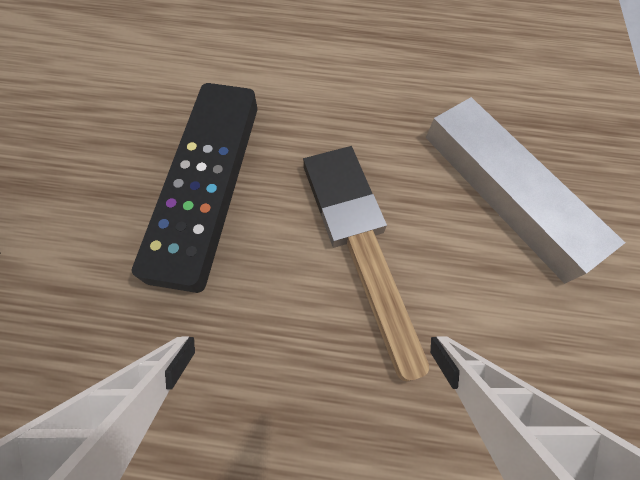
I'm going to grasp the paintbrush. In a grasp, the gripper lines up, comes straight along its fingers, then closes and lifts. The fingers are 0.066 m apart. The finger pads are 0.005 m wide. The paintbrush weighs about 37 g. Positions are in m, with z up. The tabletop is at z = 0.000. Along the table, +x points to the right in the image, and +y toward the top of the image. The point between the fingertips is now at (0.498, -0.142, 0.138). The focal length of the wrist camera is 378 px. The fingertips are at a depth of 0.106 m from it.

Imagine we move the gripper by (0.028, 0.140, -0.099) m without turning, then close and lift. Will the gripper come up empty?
Yes.

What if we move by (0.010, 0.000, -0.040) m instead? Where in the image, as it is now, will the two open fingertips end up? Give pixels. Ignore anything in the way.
(251, 359) and (425, 359)

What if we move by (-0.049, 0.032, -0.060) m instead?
(134, 290) and (279, 290)
